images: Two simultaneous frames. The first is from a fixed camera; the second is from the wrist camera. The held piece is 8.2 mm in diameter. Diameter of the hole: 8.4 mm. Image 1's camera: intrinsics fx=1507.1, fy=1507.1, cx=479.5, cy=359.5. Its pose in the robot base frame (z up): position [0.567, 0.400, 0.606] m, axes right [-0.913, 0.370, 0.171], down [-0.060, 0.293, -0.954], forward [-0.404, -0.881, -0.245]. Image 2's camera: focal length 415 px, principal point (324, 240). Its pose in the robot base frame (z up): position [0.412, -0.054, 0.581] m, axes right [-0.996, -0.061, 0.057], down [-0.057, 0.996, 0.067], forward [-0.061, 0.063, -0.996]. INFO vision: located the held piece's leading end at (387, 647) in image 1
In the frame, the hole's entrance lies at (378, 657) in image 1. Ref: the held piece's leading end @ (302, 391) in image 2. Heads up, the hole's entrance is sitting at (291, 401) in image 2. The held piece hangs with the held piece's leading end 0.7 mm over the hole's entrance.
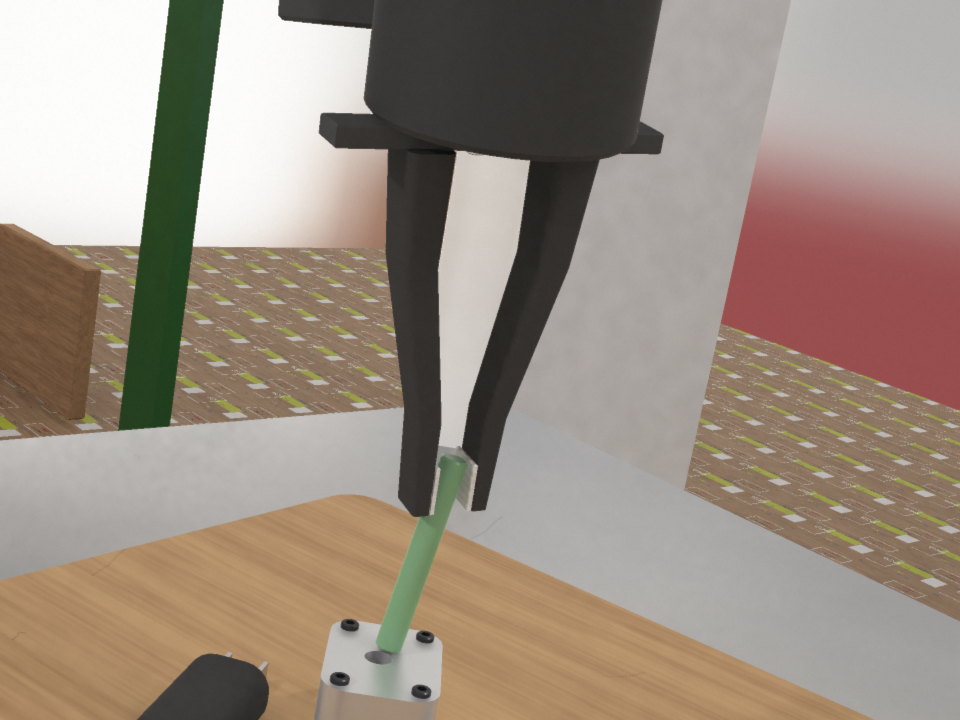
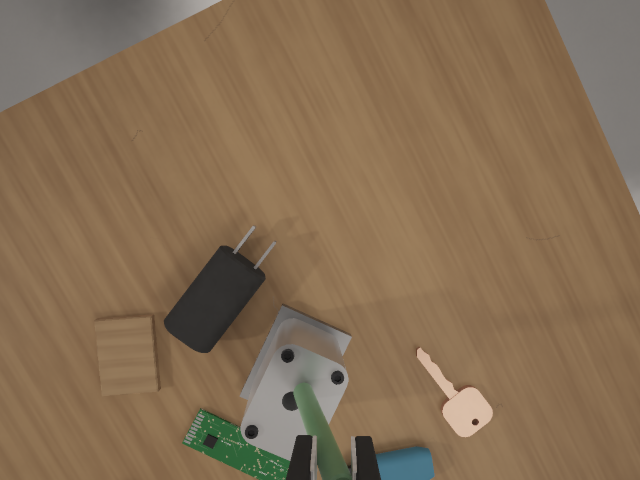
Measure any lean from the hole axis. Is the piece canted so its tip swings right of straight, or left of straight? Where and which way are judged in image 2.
Left

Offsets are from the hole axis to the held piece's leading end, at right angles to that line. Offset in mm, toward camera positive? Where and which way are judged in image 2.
4.6 mm

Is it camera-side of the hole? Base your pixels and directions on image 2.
Yes.
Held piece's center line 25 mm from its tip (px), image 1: (414, 571)
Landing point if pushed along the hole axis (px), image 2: (302, 390)
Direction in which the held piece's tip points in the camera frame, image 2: [-0.22, -0.09, 0.97]
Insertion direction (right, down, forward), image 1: [-0.17, 0.95, 0.25]

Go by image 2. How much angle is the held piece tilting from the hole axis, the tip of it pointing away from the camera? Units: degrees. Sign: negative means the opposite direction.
-1
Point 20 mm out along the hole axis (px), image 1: (389, 594)
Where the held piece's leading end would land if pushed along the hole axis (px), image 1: (387, 649)

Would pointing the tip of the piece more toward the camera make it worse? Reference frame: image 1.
Yes

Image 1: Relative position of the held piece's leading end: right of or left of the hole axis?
Right

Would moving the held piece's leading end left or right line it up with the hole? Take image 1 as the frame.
Left
